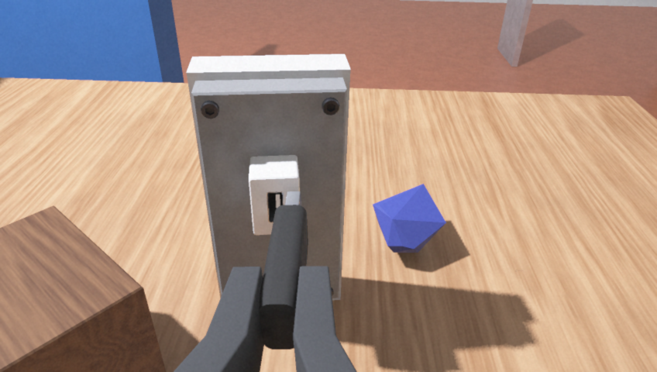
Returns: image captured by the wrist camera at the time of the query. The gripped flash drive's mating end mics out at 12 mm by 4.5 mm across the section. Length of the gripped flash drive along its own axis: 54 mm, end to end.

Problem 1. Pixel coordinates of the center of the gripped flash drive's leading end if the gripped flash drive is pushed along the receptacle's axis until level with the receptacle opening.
(294, 202)
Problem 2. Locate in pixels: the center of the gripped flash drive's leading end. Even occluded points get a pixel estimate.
(295, 205)
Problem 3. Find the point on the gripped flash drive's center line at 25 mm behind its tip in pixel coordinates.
(288, 253)
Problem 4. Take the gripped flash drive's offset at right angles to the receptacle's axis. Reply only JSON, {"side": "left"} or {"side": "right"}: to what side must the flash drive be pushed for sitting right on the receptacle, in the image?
{"side": "left"}
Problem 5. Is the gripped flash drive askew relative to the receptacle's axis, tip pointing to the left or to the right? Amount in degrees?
7° right
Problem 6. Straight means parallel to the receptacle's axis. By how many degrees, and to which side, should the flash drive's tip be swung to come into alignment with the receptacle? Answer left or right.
7 degrees, left
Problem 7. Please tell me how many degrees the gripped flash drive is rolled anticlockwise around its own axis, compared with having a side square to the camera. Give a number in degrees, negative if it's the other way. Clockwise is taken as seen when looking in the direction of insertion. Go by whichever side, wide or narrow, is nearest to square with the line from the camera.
10
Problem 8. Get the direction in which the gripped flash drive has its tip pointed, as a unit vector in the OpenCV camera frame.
[0.02, -0.53, 0.85]
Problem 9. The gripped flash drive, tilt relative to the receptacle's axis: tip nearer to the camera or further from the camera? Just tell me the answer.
further
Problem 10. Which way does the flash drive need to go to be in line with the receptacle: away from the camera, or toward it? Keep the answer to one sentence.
It needs to go away from the camera.
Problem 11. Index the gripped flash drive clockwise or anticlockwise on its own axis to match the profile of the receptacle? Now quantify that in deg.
2° clockwise
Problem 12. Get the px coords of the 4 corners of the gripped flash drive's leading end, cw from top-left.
(287, 191), (300, 191), (302, 220), (289, 220)
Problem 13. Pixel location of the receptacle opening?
(275, 207)
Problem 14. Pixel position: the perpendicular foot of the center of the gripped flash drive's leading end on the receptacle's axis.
(275, 210)
